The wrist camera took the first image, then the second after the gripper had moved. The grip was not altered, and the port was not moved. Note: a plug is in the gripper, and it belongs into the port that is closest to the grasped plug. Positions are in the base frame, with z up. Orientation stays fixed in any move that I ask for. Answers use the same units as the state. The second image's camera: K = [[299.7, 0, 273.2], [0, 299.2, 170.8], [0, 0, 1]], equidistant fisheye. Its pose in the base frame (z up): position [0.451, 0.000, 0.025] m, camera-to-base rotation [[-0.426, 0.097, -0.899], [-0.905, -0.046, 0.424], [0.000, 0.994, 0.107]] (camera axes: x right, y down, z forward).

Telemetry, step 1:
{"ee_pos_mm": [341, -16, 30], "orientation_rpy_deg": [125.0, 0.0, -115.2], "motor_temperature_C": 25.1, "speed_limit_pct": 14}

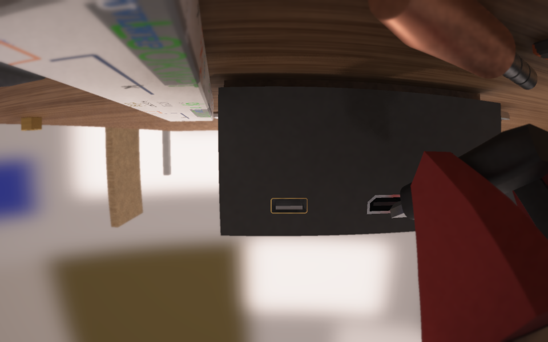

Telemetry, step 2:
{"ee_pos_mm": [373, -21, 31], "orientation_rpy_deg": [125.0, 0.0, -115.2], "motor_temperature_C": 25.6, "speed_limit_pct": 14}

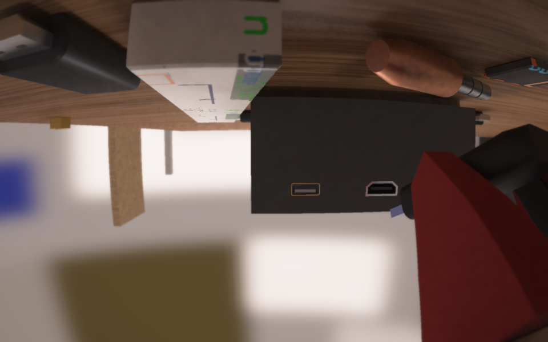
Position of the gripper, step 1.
[341, -16, 30]
